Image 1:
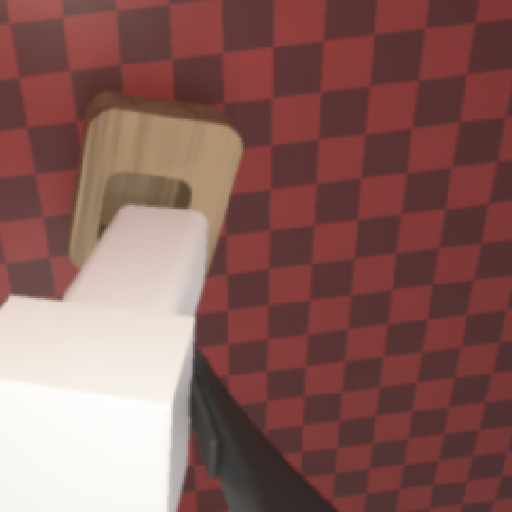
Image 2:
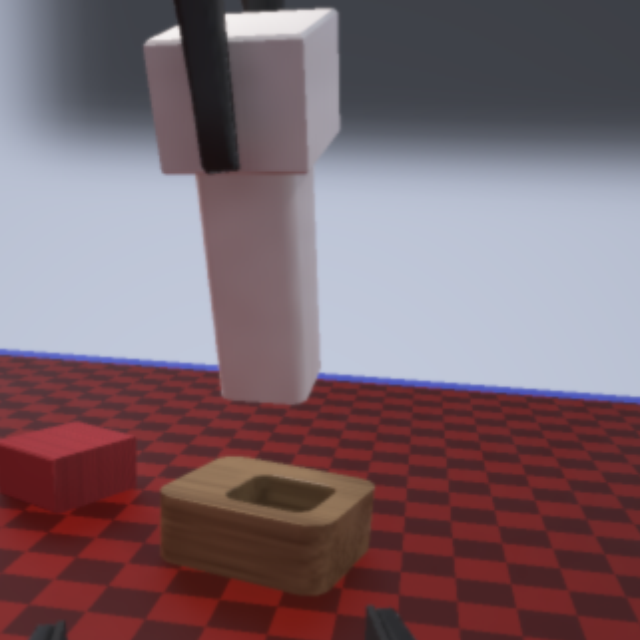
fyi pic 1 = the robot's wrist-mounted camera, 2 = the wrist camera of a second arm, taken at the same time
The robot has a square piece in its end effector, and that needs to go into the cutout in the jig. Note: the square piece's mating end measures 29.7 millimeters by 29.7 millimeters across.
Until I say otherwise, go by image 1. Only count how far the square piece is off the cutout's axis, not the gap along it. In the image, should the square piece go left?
Yes
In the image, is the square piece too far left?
No
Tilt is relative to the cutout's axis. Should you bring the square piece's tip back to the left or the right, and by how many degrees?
The left, 17°
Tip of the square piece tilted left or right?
Right
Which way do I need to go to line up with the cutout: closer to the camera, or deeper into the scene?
Deeper into the scene.
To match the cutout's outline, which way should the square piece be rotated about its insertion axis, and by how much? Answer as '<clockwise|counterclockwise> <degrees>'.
clockwise 10
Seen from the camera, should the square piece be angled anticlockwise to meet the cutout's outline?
No
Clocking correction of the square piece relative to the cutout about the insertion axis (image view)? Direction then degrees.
CW 10 deg
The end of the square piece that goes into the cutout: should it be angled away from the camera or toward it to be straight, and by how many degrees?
Toward the camera, 7°
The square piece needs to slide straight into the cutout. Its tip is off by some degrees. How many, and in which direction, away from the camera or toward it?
7 degrees, away from the camera.
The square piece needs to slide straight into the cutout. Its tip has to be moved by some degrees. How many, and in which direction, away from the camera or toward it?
7 degrees, toward the camera.
